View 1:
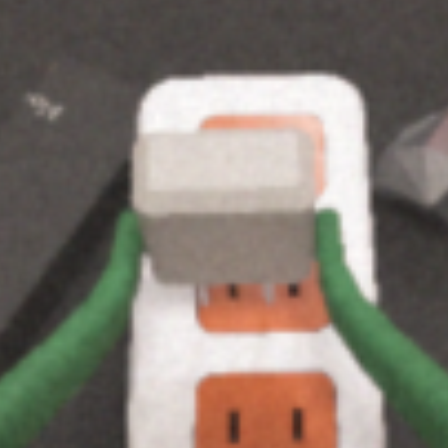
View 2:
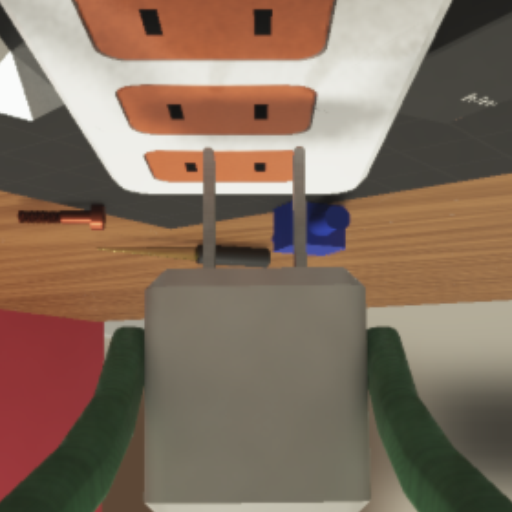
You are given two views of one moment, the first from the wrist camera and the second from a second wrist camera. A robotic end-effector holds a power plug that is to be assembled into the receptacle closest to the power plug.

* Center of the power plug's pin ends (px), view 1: (237, 290)
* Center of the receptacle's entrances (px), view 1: (263, 283)
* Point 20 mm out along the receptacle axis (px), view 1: (262, 239)
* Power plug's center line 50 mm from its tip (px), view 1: (223, 164)
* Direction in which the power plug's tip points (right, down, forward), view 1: [0.03, 0.42, 0.91]
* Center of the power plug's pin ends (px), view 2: (253, 152)
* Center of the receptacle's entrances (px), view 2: (218, 112)
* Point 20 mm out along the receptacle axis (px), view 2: (217, 244)
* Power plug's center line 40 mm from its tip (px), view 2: (256, 436)
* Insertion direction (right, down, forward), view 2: [0.00, -0.99, 0.10]
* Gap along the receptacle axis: 8 mm
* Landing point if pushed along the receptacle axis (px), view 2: (253, 100)
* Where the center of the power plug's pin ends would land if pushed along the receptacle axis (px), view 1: (238, 305)

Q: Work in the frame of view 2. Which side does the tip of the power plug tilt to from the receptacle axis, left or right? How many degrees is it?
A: Left, 1 degree

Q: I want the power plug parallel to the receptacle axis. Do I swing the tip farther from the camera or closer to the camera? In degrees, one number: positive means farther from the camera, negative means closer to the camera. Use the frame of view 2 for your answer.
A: -1

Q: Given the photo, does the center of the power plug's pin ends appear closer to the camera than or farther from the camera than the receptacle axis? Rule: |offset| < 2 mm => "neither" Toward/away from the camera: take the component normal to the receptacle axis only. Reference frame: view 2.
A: Closer

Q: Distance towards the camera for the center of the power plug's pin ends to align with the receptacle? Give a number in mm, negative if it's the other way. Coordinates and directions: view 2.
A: -5

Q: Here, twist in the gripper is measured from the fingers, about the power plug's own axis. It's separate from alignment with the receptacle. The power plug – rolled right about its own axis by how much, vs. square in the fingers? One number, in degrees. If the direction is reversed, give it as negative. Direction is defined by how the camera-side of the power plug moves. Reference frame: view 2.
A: 0
